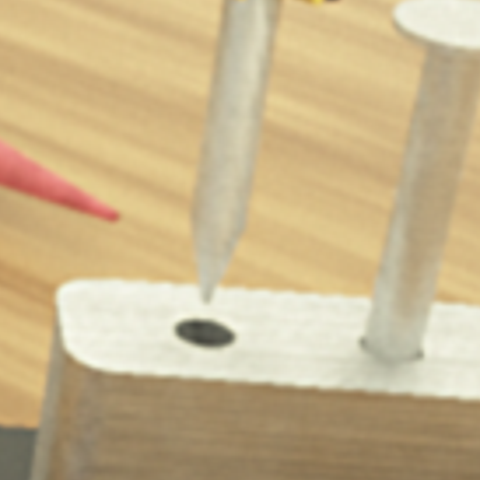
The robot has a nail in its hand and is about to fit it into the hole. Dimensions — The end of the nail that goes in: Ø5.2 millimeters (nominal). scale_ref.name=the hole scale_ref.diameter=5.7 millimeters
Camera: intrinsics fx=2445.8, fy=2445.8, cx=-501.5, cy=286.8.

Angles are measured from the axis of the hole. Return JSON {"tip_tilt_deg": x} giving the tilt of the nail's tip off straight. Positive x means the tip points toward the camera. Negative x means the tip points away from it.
{"tip_tilt_deg": 15}

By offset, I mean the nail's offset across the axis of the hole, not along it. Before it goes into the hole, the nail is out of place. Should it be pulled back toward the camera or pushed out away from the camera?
Pulled back

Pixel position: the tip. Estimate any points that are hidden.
(205, 303)

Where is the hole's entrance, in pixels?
(204, 333)

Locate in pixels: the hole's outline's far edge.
(207, 318)

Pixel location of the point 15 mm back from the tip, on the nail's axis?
(229, 144)

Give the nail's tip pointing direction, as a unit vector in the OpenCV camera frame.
[-0.08, 0.97, 0.24]

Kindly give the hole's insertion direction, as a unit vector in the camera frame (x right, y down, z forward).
[-0.02, 0.88, 0.48]

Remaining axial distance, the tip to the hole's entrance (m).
0.0014 m

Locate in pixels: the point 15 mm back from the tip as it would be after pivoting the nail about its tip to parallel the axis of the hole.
(231, 157)
